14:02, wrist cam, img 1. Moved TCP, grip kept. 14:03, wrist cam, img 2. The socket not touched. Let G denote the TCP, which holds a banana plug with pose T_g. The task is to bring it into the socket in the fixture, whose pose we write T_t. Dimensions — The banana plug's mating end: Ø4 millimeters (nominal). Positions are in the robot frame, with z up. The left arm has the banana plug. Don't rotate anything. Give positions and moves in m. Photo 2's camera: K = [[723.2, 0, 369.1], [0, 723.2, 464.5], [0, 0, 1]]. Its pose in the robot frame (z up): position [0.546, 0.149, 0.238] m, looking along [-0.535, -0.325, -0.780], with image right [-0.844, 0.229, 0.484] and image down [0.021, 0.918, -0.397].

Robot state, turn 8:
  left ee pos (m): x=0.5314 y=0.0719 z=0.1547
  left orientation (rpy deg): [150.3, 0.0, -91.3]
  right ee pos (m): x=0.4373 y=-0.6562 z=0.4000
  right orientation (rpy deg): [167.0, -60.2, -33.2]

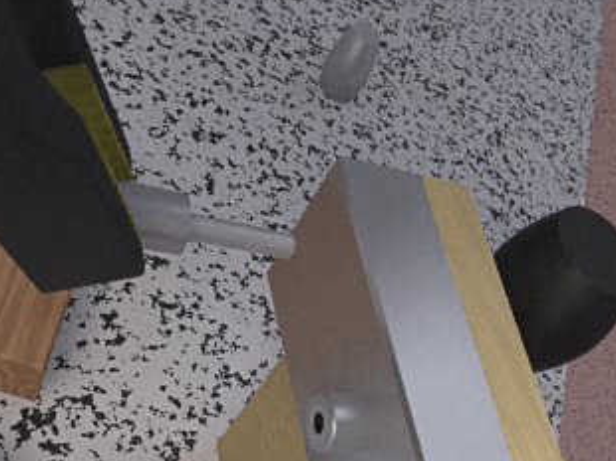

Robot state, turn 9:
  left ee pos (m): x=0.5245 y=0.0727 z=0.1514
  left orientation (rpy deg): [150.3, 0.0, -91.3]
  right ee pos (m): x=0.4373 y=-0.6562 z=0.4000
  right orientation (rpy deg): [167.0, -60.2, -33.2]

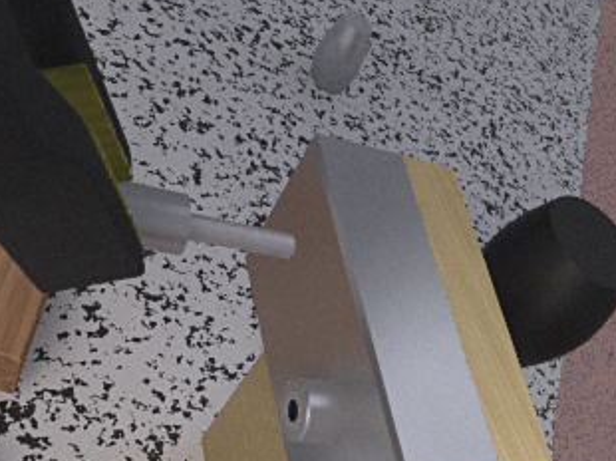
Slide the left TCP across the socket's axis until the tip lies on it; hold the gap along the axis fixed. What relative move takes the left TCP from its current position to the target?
x=0.0000 y=0.0169 z=-0.0249
